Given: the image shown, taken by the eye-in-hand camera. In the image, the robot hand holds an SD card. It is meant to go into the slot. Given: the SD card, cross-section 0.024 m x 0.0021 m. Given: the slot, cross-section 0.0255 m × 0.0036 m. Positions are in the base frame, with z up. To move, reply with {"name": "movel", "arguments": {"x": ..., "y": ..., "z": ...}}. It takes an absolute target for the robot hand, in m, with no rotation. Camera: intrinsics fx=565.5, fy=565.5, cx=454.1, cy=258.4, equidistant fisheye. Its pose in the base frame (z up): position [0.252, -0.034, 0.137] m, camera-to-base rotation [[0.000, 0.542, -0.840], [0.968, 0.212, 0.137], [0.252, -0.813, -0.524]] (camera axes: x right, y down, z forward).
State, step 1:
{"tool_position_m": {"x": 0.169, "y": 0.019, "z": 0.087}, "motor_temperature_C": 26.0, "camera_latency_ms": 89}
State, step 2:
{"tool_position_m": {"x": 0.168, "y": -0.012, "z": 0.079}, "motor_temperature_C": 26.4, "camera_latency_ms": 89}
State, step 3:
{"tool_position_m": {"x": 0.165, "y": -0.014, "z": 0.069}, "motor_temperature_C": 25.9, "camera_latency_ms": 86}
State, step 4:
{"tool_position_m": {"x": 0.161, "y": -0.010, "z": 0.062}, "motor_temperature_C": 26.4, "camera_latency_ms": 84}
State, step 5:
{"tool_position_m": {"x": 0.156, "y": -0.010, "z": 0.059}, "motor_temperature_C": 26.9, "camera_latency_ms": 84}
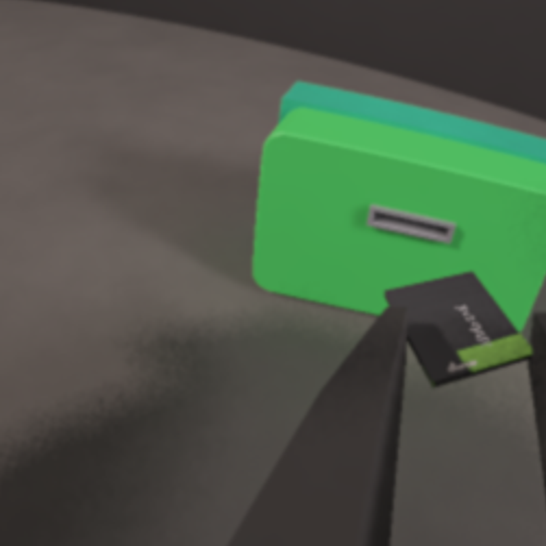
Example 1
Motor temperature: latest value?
26.9 C
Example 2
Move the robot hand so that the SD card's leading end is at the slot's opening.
{"name": "movel", "arguments": {"x": 0.108, "y": -0.015, "z": 0.047}}
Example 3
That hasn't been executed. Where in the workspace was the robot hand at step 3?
{"x": 0.165, "y": -0.014, "z": 0.069}
